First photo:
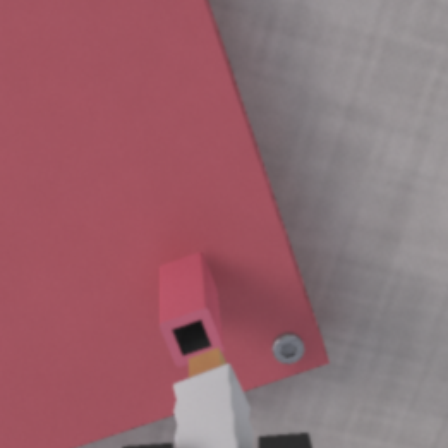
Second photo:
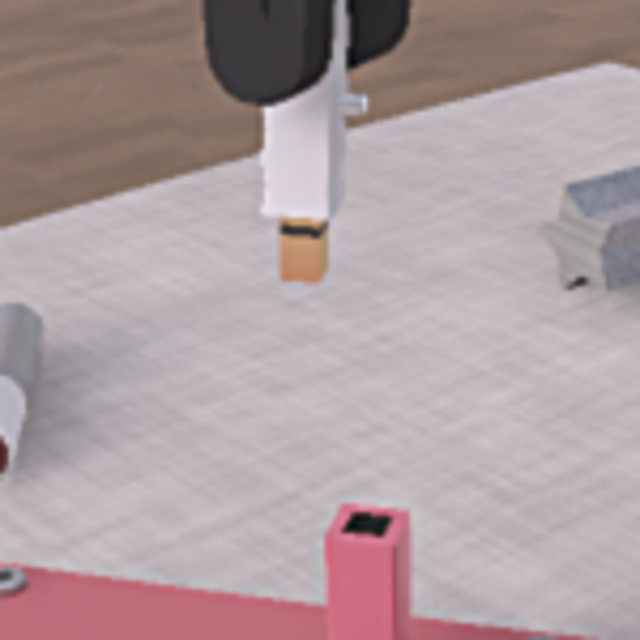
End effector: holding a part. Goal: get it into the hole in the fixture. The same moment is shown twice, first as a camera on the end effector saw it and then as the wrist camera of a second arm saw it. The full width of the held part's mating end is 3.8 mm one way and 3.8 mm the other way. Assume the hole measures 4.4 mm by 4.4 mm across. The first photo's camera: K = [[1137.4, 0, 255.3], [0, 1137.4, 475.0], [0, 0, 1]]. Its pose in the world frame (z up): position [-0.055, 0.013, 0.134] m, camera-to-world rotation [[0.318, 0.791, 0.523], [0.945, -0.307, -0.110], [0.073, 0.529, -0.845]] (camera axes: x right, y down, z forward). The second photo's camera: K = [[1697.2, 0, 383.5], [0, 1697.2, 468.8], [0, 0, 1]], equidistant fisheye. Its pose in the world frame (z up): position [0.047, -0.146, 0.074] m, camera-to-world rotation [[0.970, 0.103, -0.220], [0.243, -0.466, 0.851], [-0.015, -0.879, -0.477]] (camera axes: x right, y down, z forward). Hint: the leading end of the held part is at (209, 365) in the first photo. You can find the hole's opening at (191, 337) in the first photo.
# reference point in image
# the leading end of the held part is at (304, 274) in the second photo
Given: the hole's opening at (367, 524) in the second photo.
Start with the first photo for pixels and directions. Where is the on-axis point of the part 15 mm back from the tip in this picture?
(215, 434)
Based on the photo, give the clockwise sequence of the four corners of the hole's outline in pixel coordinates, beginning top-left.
(171, 329), (201, 319), (212, 346), (182, 356)
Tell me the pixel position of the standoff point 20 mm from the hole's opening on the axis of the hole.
(196, 407)
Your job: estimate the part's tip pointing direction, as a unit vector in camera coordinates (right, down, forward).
[-0.07, -0.57, 0.82]
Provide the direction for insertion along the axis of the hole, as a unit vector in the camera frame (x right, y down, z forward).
[-0.07, -0.53, 0.85]
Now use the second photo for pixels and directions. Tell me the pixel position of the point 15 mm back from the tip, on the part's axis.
(305, 125)
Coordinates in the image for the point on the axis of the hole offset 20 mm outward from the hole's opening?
(363, 338)
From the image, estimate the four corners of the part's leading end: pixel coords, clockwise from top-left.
(290, 265), (328, 269), (319, 284), (280, 280)
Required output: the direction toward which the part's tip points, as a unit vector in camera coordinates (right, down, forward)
[-0.02, 0.87, 0.50]
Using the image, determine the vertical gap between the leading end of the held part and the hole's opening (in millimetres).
24.2 mm
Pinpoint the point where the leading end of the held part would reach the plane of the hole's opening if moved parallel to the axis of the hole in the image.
(313, 496)
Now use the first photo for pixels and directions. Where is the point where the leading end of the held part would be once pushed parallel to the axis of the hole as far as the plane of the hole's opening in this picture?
(202, 285)
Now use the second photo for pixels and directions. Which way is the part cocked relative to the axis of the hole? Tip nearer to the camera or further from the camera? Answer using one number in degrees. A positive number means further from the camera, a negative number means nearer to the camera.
1.7
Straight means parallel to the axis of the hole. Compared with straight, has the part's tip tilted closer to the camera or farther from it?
Farther from the camera.
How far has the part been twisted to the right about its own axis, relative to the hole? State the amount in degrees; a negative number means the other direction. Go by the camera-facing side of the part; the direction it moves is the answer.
2.8
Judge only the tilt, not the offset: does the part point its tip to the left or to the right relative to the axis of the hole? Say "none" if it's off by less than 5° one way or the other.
none
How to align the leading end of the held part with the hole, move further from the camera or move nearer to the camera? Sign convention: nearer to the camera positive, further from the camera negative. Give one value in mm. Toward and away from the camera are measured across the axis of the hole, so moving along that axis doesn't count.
5.8
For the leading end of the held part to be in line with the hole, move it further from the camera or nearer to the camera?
nearer
